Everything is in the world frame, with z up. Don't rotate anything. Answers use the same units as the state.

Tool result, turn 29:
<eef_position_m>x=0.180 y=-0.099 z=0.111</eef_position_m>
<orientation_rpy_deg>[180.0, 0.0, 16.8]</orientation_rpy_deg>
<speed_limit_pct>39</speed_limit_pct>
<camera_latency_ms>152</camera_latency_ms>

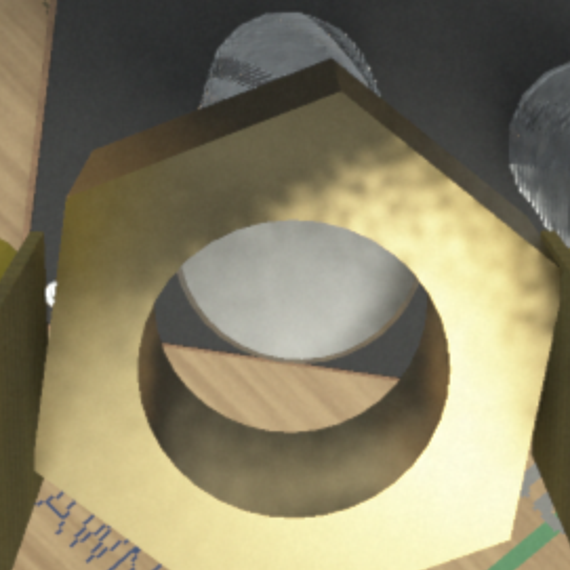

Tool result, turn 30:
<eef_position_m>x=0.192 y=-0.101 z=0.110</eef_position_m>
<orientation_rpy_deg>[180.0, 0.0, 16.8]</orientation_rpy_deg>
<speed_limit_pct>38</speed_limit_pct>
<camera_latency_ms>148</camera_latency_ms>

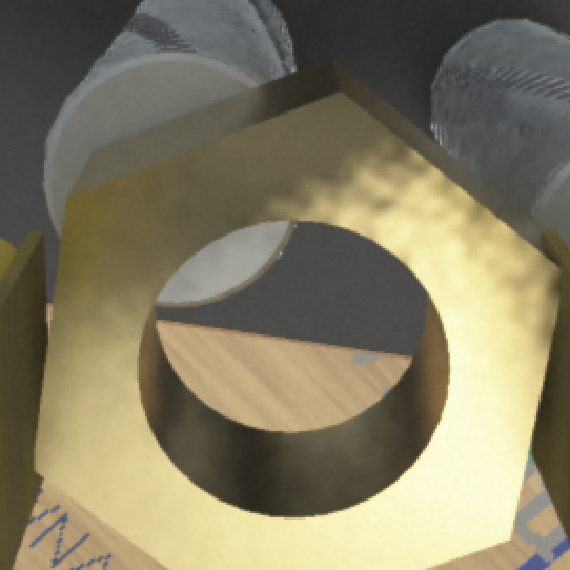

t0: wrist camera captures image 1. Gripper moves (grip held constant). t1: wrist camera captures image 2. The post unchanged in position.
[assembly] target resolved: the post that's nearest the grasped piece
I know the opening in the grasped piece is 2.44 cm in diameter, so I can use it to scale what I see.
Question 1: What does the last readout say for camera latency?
148 ms
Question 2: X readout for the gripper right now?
0.192 m
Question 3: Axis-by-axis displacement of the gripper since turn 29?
x=0.012 y=-0.002 z=-0.001
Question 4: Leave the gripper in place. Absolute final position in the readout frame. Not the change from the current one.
x=0.192 y=-0.101 z=0.110
